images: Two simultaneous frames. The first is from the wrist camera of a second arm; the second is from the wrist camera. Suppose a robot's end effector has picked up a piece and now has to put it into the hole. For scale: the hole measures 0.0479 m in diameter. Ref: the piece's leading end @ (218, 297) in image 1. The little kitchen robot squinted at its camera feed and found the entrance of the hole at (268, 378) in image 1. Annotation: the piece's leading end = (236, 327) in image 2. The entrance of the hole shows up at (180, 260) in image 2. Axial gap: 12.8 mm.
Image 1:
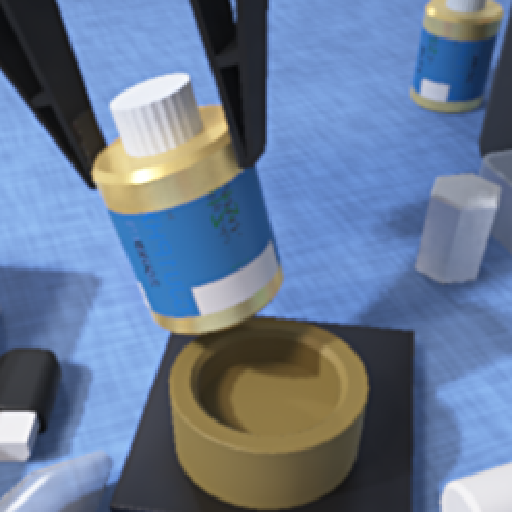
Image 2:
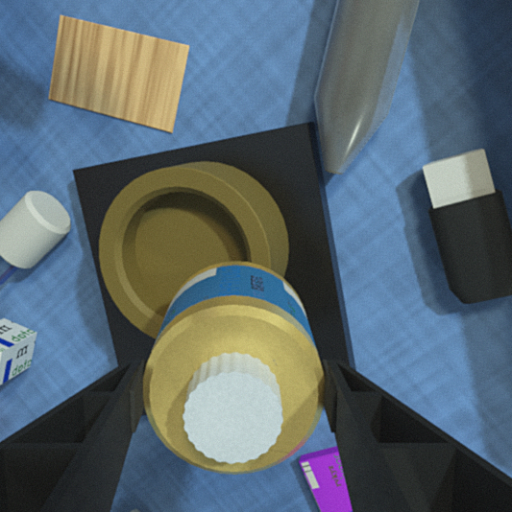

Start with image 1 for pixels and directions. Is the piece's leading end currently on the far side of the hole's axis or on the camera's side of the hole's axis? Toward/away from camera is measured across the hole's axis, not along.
Far side
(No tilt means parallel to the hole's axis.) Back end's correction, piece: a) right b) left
a
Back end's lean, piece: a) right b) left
b
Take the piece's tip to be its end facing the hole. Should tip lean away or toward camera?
away
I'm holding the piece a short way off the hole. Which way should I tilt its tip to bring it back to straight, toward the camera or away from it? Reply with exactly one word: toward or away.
away
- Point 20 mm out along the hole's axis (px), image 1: (270, 328)
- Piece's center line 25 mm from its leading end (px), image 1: (194, 226)
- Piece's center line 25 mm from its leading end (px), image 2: (235, 356)
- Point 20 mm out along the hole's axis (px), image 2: (156, 273)
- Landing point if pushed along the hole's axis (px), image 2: (247, 316)
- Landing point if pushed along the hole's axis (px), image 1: (219, 329)
